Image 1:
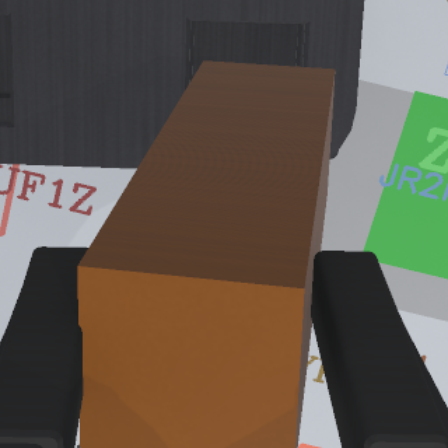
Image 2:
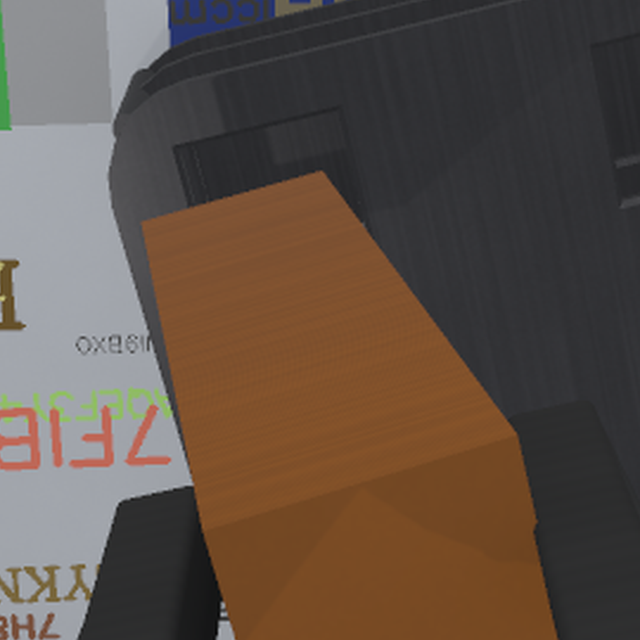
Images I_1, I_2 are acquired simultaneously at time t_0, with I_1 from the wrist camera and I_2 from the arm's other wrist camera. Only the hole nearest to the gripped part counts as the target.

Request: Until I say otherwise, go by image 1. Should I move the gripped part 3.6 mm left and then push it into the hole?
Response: No. Swing the gripped part's tail end 7° right, pivoting on its tip. Then make that move, and guide it straight in.
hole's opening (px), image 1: (245, 78)
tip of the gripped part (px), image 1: (266, 127)
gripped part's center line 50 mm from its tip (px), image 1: (231, 235)
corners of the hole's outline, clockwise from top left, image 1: (190, 21), (305, 25), (299, 133), (188, 129)
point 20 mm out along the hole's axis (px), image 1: (246, 106)
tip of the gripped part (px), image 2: (255, 281)
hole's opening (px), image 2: (277, 207)
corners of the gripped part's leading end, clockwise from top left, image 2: (140, 221), (322, 170), (364, 339), (190, 390)
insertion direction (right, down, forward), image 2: [-0.05, -0.29, 0.96]
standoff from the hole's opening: 32.8 mm
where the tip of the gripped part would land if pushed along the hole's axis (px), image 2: (255, 213)
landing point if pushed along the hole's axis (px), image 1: (261, 78)
